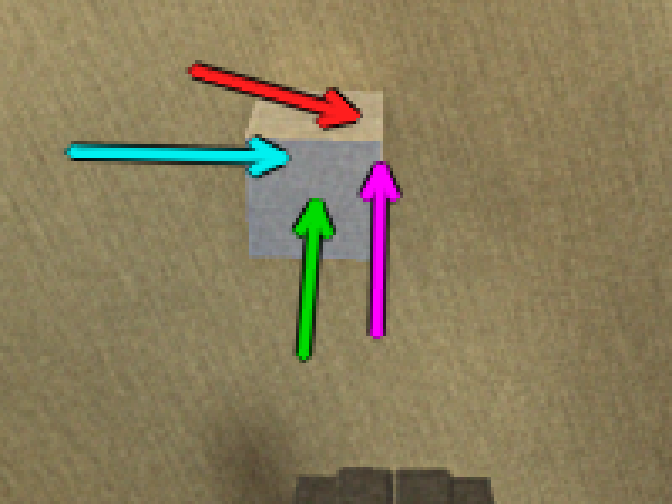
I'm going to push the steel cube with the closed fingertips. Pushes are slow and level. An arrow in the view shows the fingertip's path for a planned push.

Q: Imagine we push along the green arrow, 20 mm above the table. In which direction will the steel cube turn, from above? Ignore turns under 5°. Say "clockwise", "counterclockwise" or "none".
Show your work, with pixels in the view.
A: The push goes from [303, 354] to [315, 205].
In the view, it goes mostly up.
The center of mass is at [318, 172]. Projected to the push's height, it's at [316, 182].
The push's line passes through the center of mass.
Pushing up, through the center of mass, slides it with almost no turn.
Answer: none
